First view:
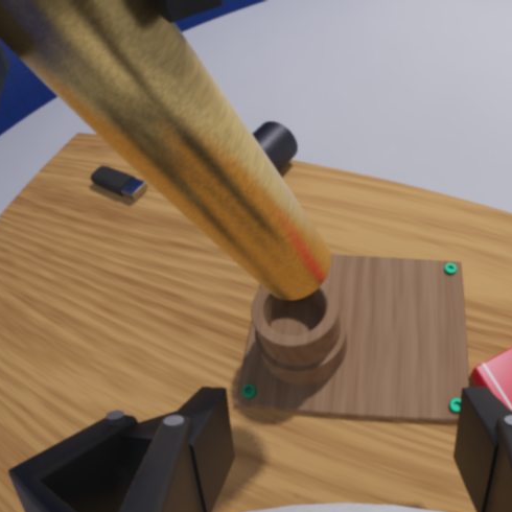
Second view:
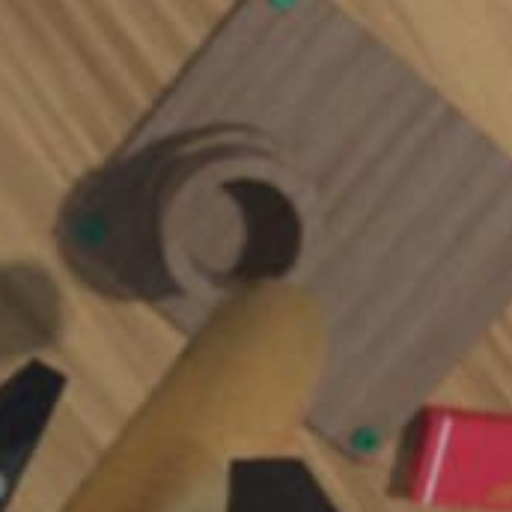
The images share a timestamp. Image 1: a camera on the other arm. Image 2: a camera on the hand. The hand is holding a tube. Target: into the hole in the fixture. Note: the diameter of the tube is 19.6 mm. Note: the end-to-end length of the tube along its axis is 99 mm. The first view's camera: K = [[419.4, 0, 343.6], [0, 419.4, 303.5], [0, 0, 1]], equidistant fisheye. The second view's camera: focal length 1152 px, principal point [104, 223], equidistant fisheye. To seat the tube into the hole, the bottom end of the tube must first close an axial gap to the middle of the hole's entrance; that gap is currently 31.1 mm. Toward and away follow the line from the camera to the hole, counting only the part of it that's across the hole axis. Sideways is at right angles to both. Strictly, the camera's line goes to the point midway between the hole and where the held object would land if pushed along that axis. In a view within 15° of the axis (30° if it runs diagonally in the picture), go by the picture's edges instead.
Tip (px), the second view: [267, 337]
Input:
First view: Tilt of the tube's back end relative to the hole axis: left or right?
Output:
Left
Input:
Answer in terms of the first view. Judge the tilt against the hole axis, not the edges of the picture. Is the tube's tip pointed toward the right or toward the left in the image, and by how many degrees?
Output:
Toward the right, 16.7°
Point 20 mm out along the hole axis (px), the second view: [256, 267]
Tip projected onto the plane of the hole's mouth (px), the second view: [244, 282]
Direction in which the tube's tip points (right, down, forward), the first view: [0.29, 0.36, 0.89]
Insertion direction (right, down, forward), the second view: [0.00, -0.23, 0.97]
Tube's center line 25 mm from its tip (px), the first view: [251, 214]
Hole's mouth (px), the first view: [294, 306]
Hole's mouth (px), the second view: [242, 237]
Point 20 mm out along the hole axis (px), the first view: [284, 270]
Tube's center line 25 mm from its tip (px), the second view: [236, 394]
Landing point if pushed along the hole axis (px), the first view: [308, 323]
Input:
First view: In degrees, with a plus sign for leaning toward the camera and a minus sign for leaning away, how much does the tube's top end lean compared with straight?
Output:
+5.6°
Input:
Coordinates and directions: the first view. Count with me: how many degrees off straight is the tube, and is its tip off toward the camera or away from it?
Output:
5.6 degrees, away from the camera.
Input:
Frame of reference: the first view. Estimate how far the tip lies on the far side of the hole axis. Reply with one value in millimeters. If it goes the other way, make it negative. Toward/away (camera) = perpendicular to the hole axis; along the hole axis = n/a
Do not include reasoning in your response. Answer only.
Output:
-8
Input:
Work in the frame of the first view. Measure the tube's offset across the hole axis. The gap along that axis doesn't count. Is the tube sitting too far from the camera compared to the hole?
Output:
No
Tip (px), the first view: [295, 265]
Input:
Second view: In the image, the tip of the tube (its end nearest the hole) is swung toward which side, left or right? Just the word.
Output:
right
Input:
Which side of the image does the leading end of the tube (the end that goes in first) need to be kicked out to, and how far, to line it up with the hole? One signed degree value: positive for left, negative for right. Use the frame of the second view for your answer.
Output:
15.9°
